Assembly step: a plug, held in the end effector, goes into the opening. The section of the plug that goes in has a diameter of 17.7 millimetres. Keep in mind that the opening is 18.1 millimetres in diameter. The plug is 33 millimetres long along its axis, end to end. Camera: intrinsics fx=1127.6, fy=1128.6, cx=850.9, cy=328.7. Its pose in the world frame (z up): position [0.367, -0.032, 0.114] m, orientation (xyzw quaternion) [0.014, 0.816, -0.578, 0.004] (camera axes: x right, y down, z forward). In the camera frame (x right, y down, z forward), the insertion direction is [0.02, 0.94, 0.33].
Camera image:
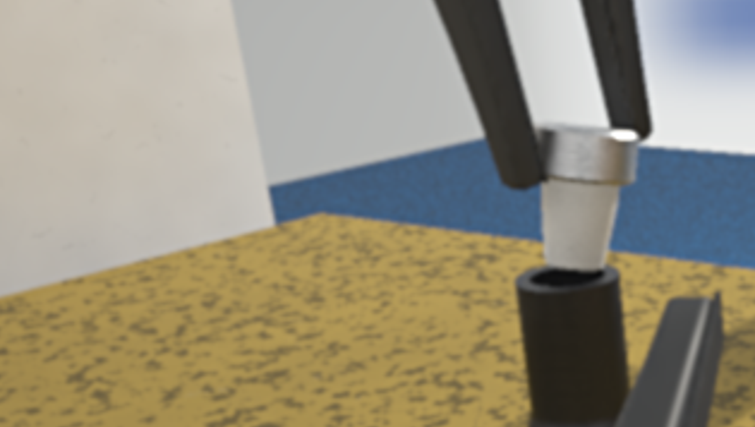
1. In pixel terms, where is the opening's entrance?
(567, 276)
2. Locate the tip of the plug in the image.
(574, 264)
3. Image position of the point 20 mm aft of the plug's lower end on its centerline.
(581, 181)
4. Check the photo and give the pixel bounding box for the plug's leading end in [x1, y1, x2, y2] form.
[545, 259, 603, 269]
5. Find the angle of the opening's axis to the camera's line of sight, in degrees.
74
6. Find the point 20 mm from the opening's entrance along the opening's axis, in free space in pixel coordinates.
(558, 194)
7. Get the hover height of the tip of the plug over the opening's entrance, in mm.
2.7
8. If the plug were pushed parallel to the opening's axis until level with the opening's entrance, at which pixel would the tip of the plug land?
(575, 275)
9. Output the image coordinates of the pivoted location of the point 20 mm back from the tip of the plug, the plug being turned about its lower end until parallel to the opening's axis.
(565, 182)
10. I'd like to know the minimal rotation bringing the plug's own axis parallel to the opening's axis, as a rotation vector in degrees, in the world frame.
[-8, 9, 0]
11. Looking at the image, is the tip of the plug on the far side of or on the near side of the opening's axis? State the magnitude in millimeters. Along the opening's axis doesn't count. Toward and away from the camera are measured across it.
0.3 mm to the far side
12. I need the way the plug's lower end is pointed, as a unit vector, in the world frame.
[0.15, 0.14, -0.98]
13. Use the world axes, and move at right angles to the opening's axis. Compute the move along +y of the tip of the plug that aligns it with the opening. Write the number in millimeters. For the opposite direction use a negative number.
0.8
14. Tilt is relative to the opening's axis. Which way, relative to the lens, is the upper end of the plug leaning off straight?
Away from the lens
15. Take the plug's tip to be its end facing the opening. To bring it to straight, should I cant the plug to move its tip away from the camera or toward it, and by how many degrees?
Tip away from the camera, 6°
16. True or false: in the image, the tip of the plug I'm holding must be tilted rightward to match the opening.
True
